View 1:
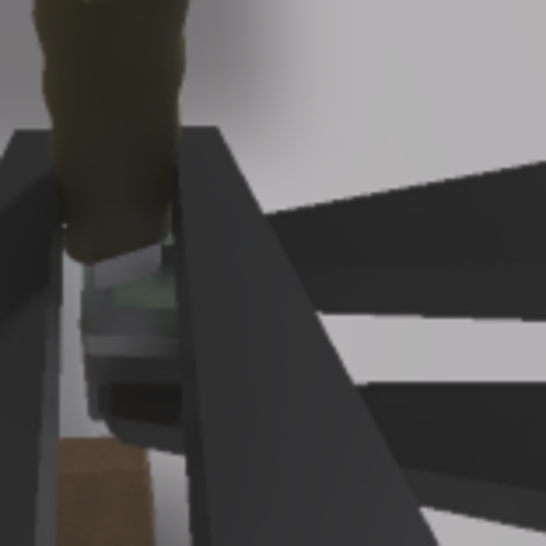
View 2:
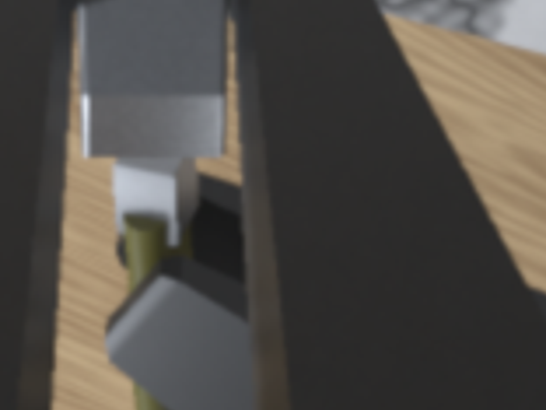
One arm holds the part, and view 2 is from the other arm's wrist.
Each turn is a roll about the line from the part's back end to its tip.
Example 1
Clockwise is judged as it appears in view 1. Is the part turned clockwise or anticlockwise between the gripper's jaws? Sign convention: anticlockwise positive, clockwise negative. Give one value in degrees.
+17
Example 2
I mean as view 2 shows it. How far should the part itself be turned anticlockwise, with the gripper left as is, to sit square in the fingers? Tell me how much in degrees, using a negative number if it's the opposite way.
+17
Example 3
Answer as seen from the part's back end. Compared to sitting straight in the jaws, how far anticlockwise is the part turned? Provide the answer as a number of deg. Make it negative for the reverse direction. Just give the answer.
+17
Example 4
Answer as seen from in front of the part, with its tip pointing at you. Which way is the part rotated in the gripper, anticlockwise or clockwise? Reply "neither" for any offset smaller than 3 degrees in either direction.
Clockwise
